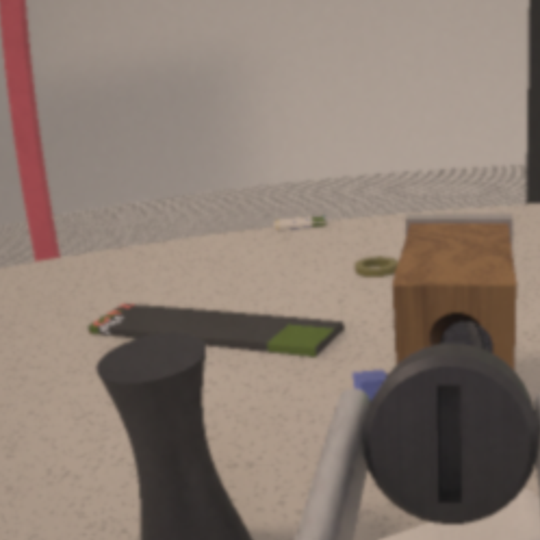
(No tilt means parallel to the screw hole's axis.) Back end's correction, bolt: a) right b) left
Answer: a

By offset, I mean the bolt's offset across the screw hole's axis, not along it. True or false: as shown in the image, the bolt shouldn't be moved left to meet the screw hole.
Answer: False

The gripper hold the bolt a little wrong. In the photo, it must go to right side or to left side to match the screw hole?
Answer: Left side

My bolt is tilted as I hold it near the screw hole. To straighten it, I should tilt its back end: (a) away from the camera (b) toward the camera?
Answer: a

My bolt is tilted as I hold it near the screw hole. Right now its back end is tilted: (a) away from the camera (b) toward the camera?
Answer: b
